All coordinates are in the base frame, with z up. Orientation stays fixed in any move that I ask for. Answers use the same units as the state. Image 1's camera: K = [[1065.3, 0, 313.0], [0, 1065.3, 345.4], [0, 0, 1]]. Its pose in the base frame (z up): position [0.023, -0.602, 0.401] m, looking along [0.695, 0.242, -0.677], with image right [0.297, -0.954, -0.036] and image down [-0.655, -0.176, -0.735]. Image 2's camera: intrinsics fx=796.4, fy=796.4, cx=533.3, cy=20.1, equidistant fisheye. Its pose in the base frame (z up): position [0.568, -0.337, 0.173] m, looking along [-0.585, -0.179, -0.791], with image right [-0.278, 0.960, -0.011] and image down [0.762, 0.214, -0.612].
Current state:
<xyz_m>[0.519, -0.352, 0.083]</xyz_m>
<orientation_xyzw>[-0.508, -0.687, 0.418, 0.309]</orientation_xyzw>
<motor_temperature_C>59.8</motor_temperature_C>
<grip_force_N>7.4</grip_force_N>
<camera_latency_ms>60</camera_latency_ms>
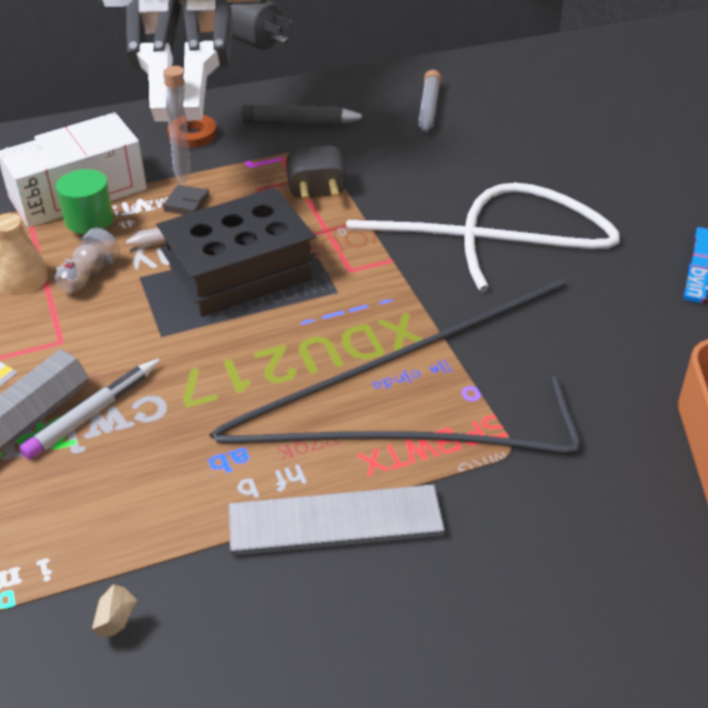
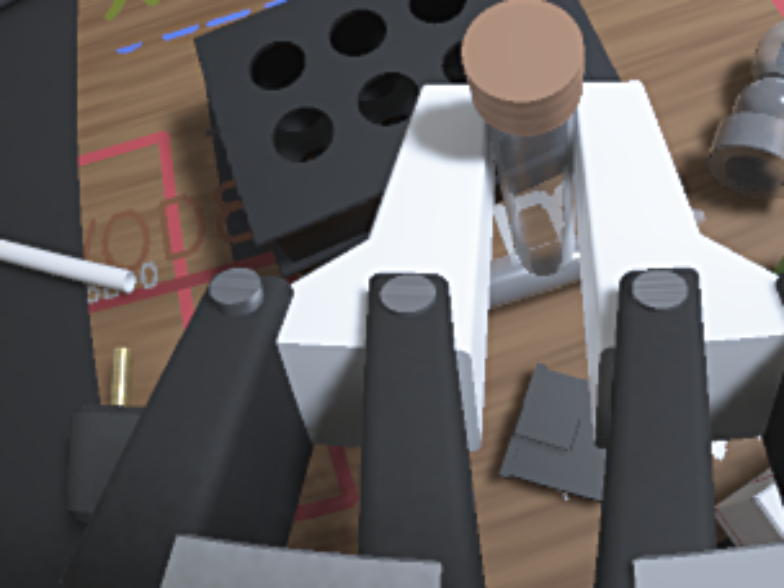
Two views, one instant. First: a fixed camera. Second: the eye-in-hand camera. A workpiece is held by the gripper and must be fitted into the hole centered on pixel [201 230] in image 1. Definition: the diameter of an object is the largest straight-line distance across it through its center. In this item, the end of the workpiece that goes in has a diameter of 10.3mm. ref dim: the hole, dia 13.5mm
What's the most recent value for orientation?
[-0.508, -0.687, 0.418, 0.309]
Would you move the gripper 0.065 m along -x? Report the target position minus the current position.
[-0.065, 0.000, 0.000]
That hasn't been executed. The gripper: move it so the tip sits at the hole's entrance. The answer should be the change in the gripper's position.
[-0.040, -0.028, -0.002]
